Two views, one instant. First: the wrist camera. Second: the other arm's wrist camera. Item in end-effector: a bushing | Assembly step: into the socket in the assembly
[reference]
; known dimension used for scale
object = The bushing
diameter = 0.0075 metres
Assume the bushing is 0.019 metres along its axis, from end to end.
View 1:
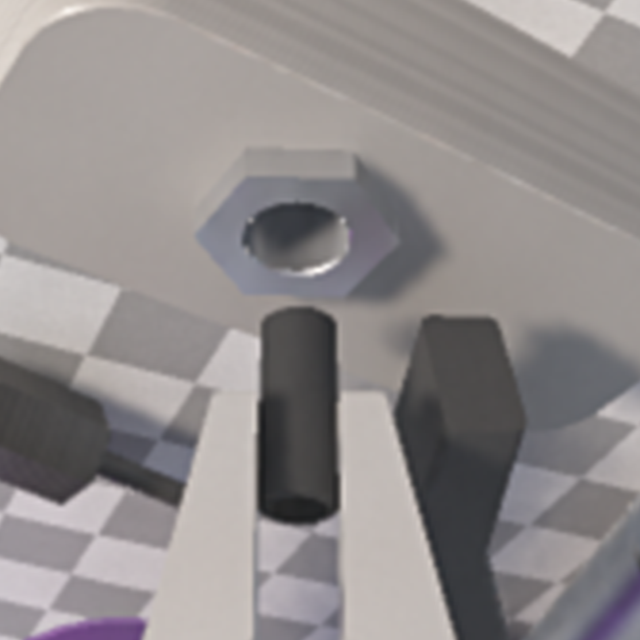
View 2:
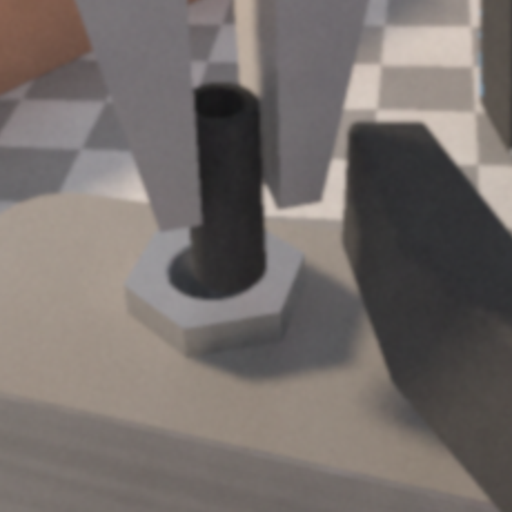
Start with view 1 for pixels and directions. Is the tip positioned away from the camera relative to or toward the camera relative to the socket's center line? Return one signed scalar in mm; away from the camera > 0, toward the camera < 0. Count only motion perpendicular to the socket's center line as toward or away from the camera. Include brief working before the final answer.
View 1: tip at (298, 327), socket at (296, 239)
View 2: tip at (229, 266), socket at (214, 268)
Let g be the gap along the axis, d the offset away from view 1's camera, and s the offset to the right in view 1
s ≈ 0.3 mm
In view 1 it looks 8.5 mm out along the axis: 0.75 g + 0.66 d = 8.5
In view 2 it looks 0.1 mm out along the axis: 0.8 g - 0.59 d + 0.1 s = 0.1
Solving: g = 5.2 mm, d = 7.0 mm
=> +7.0
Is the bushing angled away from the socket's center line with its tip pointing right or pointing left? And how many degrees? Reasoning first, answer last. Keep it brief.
Tip at (298, 327)
10 mm back along its center line: (298, 418)
If it were straight, that would be at (298, 413)
The difference has a component of 0.6 px right
At about 10.85 px/mm, that's 0.6 / 10.85 = 0.1 mm
Its rear end leans asin(0.1 / 10) = 1° that way, so its tip points left
=> 1 degree left
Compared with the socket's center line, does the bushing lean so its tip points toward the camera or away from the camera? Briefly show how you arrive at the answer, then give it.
Tip at (298, 327)
10 mm back along its center line: (298, 418)
If it were straight, that would be at (298, 413)
The difference has a component of 4.9 px away from the camera
At about 6.08 px/mm, that's 4.9 / 6.08 = 0.8 mm
Its rear end leans asin(0.8 / 10) = 5° that way, so its tip points toward the camera
=> Toward
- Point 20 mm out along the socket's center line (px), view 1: (295, 414)
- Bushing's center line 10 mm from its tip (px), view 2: (224, 184)
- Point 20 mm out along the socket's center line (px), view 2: (198, 103)
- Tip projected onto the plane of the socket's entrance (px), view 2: (233, 309)
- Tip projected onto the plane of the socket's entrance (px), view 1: (299, 285)
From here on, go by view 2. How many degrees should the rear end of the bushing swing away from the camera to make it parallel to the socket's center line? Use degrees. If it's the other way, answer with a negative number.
+4
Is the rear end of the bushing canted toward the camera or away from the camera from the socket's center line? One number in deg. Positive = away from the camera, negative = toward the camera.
-4
